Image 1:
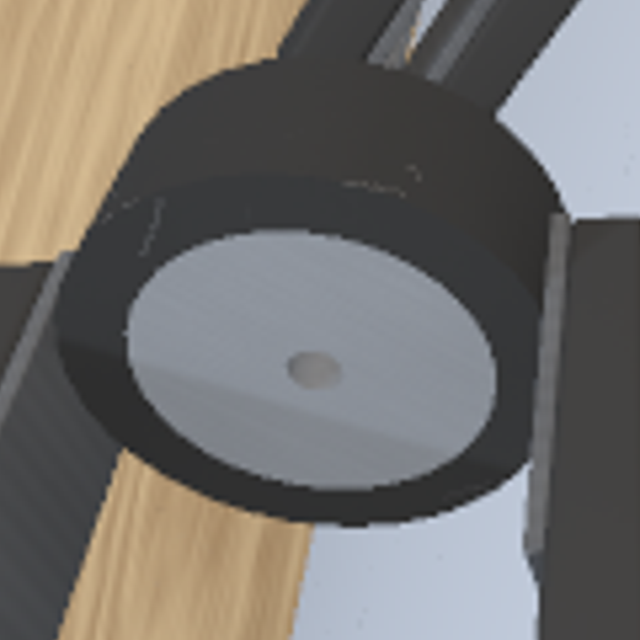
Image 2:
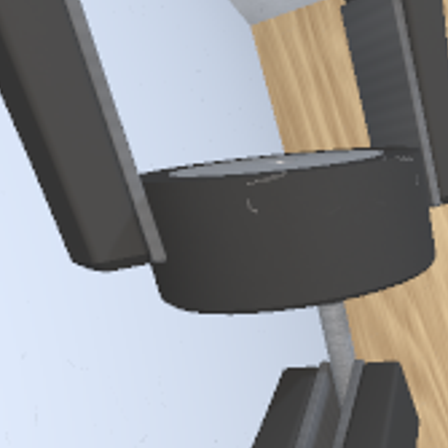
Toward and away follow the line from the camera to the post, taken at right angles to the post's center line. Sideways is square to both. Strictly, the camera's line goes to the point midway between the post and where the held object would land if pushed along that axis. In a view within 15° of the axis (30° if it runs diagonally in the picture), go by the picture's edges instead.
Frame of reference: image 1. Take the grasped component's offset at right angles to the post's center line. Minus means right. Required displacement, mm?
3 mm
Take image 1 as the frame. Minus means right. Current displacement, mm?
-3 mm
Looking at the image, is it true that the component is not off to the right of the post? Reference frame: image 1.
No
